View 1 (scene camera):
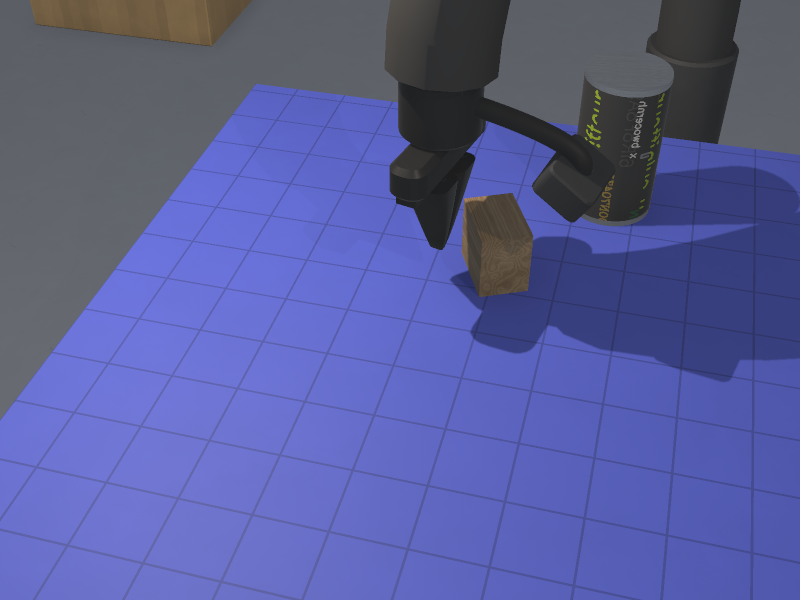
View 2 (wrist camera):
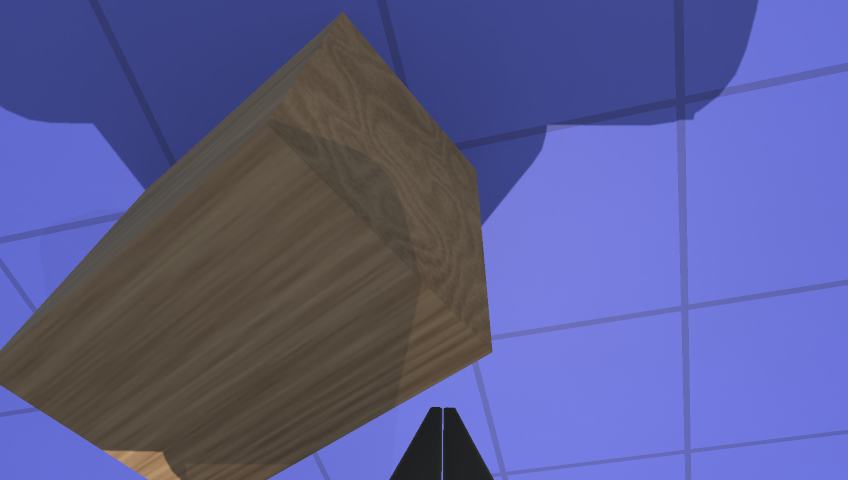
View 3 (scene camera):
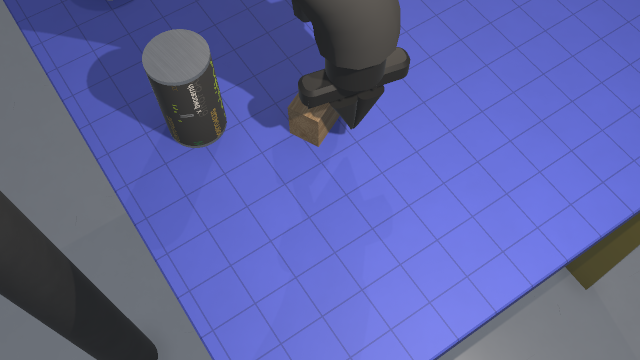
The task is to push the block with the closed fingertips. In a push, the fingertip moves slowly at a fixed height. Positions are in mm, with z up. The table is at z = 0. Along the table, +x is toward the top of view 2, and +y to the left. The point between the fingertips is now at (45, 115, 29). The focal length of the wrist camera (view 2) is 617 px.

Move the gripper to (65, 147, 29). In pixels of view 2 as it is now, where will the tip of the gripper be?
(256, 334)

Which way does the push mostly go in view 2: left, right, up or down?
left

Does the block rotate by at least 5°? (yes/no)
yes

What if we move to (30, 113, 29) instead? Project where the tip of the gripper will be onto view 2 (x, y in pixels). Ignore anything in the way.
(450, 473)
